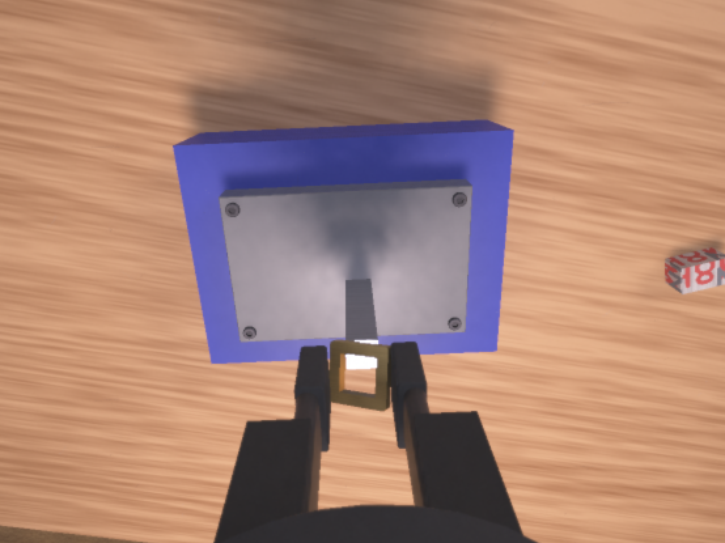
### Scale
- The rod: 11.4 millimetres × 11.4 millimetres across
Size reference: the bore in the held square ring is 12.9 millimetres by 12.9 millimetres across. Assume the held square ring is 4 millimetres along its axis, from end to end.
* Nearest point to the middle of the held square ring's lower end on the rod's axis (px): (363, 372)
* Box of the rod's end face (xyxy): [345, 340, 378, 369]
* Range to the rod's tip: 18.0 cm
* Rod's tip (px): (362, 354)
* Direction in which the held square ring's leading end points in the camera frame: [0.43, -0.03, 0.90]
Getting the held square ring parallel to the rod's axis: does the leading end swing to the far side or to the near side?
Near side
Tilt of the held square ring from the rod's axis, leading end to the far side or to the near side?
Far side
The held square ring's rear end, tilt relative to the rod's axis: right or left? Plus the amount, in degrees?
Left, 25°
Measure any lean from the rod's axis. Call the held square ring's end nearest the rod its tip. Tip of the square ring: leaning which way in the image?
Right
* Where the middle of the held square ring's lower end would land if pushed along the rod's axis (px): (361, 355)
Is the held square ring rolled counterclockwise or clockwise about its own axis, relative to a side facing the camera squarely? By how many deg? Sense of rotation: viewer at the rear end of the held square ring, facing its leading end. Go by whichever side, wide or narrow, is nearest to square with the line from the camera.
Clockwise, 31°
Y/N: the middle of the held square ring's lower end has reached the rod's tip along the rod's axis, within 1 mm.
No
